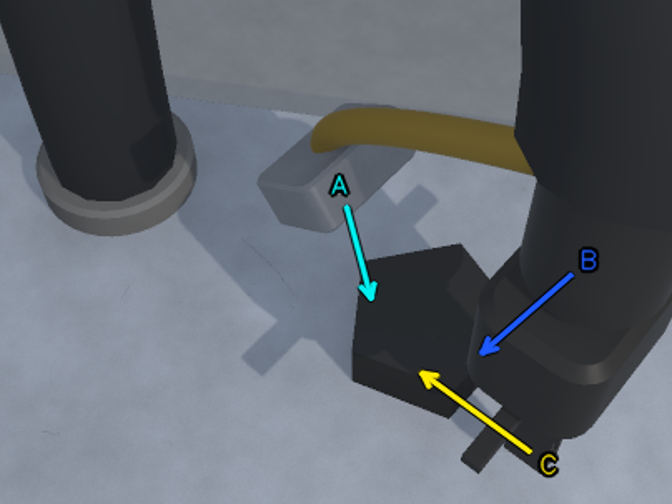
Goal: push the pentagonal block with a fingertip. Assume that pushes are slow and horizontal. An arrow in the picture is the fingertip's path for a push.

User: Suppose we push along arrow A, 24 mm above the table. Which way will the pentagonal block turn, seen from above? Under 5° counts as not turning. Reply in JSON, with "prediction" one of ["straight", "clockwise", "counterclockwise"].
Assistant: {"prediction": "counterclockwise"}

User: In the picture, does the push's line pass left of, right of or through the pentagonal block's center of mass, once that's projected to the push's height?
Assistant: Left of it

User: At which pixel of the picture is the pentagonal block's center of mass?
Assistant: (427, 326)
